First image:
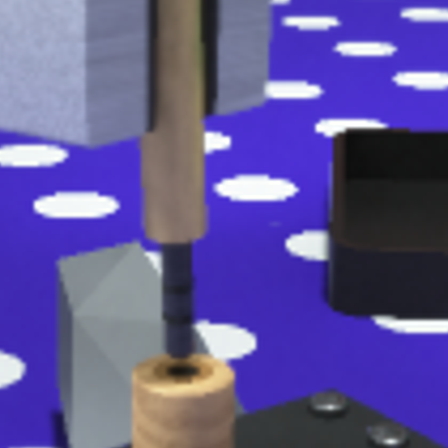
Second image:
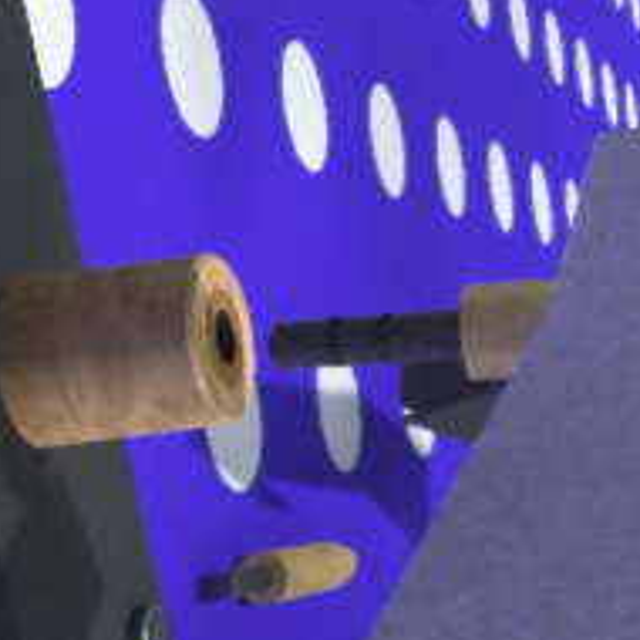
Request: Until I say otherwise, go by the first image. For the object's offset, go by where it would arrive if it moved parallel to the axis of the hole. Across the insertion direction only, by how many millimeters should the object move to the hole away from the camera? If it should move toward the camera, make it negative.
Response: +2 mm

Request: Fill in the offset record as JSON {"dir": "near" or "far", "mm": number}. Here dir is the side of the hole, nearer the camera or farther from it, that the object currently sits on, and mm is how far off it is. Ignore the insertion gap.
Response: {"dir": "near", "mm": 2}

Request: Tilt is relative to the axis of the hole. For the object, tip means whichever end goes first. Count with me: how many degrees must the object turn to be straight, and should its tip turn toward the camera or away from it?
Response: 3 degrees, toward the camera.

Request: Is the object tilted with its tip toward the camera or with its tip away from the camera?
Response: It's tilted 3° with its tip away from the camera.

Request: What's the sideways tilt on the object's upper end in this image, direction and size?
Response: Left, 2°
